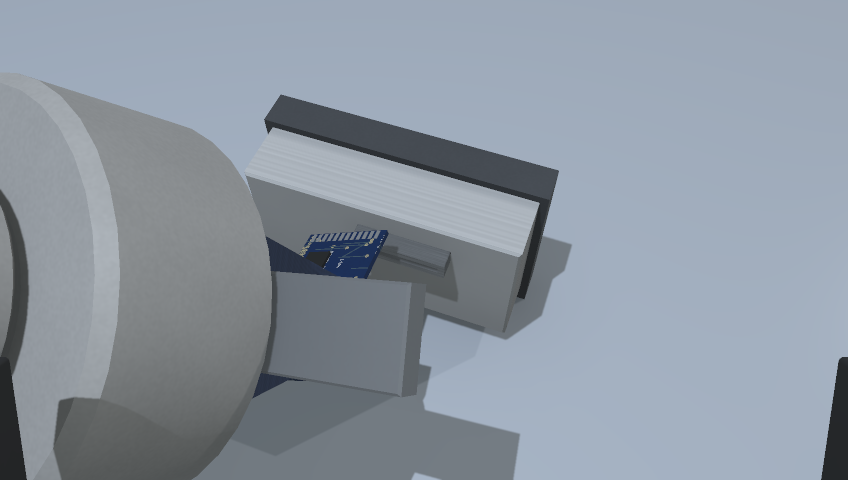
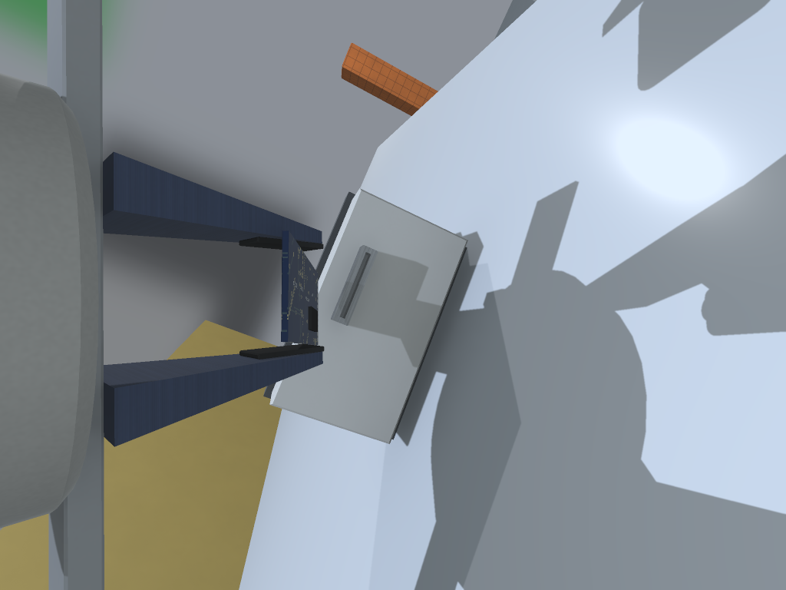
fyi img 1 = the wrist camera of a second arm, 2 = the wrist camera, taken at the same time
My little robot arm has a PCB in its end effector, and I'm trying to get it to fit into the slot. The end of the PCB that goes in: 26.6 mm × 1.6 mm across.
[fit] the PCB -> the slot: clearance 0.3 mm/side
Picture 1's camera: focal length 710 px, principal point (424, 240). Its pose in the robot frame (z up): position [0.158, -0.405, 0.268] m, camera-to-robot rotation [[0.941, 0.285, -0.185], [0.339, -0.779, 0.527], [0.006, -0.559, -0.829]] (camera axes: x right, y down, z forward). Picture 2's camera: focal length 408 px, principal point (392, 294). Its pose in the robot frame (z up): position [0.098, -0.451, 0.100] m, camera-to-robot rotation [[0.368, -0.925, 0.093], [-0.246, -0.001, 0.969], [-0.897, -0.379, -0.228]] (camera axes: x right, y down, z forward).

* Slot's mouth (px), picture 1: (396, 258)
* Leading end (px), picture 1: (349, 233)
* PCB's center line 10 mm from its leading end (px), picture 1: (337, 255)
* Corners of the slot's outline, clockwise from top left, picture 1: (357, 244), (437, 269), (437, 272), (357, 247)
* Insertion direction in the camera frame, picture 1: [0.34, -0.78, 0.53]
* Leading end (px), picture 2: (316, 309)
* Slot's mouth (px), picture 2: (355, 285)
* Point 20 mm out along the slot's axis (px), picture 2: (364, 283)
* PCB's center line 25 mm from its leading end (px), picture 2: (305, 301)
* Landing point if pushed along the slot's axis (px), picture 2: (315, 308)
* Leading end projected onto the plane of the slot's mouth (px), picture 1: (353, 226)
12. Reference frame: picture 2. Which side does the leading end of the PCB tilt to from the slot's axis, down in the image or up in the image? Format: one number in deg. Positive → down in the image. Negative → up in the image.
8
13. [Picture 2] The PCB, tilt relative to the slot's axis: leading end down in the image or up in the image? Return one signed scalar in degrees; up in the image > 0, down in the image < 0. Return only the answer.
-8
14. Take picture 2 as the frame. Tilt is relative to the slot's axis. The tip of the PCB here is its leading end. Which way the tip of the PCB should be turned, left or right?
It should be turned to the left.
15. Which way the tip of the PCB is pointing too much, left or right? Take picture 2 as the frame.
It points too much to the right.
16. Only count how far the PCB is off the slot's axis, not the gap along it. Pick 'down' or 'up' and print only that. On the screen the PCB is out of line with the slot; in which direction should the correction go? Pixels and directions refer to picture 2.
up
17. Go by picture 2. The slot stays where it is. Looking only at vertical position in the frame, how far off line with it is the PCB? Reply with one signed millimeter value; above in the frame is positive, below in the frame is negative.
-9 mm
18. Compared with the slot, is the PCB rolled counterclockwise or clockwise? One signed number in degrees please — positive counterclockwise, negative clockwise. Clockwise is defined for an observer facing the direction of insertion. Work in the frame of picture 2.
23
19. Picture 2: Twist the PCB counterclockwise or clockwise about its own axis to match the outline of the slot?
Clockwise
